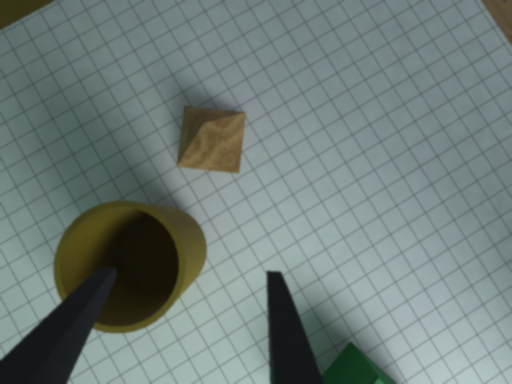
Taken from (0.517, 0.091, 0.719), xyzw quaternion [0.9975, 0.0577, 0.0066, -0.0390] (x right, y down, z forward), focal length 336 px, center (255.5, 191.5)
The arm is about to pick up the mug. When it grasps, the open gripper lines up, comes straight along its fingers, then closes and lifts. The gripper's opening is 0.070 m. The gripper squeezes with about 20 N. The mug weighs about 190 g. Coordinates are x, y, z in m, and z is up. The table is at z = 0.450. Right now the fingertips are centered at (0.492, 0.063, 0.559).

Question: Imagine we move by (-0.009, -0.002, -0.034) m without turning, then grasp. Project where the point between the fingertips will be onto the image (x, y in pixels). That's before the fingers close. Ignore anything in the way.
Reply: (185, 263)

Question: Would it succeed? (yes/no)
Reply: yes

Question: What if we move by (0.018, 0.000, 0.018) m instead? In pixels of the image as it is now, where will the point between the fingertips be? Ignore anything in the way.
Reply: (226, 284)

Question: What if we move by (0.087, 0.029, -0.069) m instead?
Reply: (342, 228)
